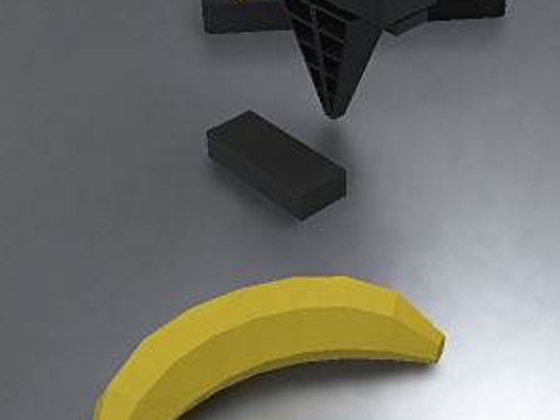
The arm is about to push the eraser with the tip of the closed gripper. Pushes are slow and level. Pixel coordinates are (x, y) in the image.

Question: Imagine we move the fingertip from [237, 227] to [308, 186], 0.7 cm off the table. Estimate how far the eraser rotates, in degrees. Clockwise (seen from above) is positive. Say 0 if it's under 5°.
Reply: -22
